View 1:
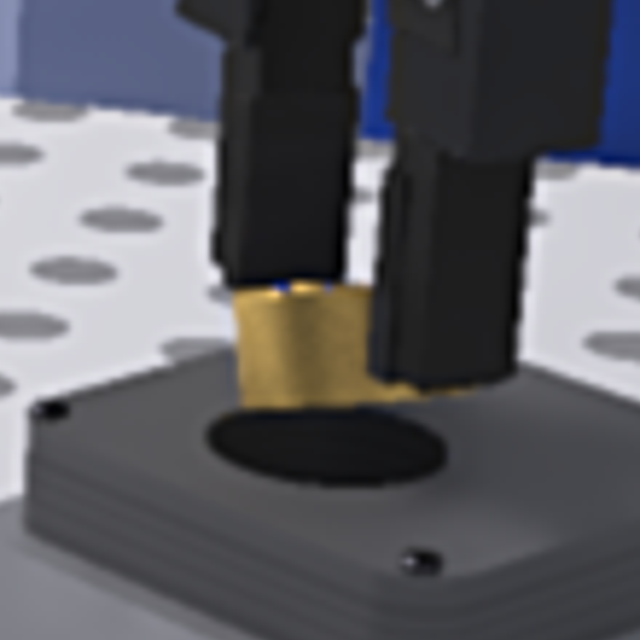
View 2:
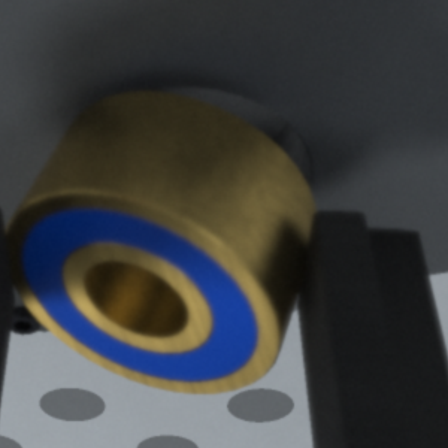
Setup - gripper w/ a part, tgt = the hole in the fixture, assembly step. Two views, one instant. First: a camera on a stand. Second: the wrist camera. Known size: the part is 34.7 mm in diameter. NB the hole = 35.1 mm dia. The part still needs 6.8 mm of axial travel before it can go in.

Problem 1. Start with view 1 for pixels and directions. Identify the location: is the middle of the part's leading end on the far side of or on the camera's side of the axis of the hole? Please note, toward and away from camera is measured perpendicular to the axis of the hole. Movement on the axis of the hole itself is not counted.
Far side
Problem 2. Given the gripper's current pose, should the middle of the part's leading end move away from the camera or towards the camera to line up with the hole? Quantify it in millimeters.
Towards, 2.5 mm
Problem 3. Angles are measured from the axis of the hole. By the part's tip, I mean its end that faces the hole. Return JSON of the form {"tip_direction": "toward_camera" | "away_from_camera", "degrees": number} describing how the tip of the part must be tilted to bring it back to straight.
{"tip_direction": "away_from_camera", "degrees": 18}
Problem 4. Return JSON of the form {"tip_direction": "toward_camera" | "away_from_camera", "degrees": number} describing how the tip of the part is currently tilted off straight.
{"tip_direction": "toward_camera", "degrees": 18}
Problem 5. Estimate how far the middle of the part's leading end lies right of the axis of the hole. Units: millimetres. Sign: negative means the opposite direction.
4.4
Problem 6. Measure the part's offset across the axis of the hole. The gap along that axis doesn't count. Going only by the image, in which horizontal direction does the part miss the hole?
Rightward
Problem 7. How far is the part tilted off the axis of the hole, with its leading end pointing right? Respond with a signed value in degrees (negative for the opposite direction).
9
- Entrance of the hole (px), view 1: (326, 443)
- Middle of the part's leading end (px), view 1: (360, 398)
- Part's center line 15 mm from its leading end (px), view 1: (351, 298)
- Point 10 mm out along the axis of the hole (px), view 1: (331, 381)
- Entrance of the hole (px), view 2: (181, 181)
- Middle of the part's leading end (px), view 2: (184, 196)
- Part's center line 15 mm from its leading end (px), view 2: (142, 285)
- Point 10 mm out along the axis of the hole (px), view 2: (182, 240)
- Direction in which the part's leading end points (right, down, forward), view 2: [0.37, -0.59, 0.72]
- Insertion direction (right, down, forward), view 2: [0.03, -0.66, 0.75]
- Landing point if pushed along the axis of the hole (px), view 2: (183, 156)
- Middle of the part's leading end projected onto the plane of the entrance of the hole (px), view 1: (356, 440)
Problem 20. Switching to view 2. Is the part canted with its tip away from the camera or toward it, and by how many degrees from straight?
Tip away from the camera, 3°
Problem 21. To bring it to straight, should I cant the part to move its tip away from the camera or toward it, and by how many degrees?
Tip toward the camera, 3°
